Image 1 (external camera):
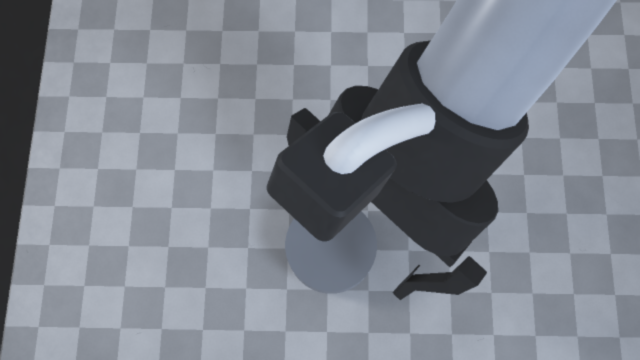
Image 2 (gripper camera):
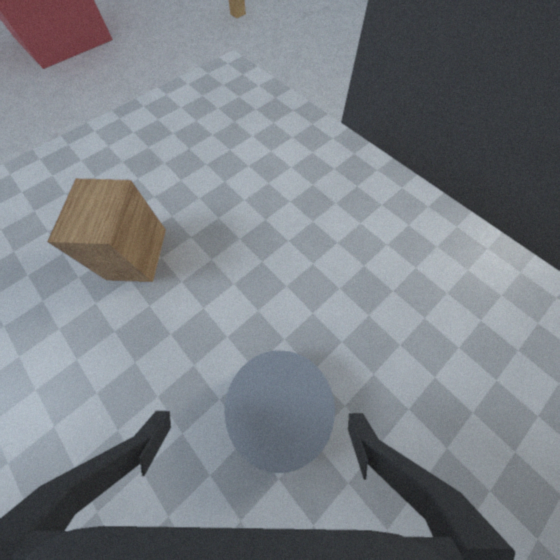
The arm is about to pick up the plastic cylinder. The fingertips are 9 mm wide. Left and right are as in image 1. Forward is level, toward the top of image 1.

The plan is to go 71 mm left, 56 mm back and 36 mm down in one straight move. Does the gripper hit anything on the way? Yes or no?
No
